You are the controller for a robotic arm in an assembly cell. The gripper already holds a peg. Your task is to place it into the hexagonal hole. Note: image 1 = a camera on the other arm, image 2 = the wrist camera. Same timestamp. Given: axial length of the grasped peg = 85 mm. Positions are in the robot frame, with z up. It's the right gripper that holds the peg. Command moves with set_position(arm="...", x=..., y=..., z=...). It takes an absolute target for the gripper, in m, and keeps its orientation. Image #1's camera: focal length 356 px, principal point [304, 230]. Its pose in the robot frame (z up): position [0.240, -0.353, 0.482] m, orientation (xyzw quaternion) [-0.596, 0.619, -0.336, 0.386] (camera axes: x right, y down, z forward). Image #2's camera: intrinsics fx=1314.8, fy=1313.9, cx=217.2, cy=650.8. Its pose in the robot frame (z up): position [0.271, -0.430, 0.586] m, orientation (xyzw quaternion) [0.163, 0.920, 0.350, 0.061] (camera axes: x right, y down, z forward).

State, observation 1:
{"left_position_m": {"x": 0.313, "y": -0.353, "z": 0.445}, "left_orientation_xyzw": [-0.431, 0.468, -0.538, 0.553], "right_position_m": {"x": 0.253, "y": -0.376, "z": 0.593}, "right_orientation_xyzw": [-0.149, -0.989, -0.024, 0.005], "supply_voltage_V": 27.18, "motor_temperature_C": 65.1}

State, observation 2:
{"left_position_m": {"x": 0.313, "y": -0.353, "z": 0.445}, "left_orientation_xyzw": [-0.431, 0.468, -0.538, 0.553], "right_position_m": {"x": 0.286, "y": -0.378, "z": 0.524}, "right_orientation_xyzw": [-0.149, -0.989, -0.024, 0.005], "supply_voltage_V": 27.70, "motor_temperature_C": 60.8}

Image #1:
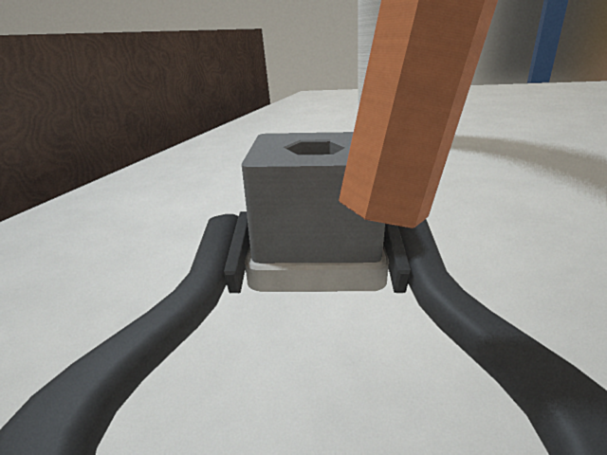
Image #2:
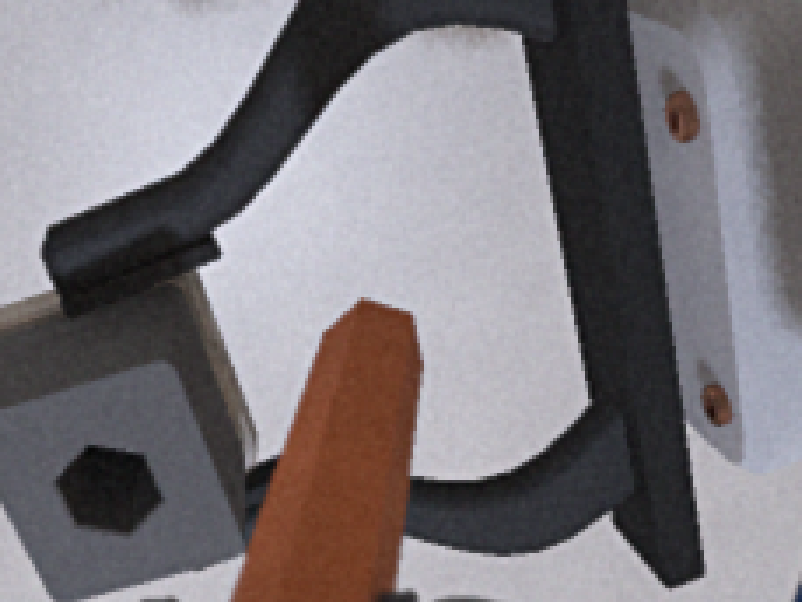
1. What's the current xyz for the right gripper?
{"x": 0.286, "y": -0.378, "z": 0.524}
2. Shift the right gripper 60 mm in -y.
set_position(arm="right", x=0.286, y=-0.438, z=0.524)
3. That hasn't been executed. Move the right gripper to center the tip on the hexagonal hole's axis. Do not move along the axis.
set_position(arm="right", x=0.319, y=-0.370, z=0.524)
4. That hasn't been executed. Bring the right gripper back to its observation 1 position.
set_position(arm="right", x=0.253, y=-0.376, z=0.593)
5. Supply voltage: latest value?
27.70 V
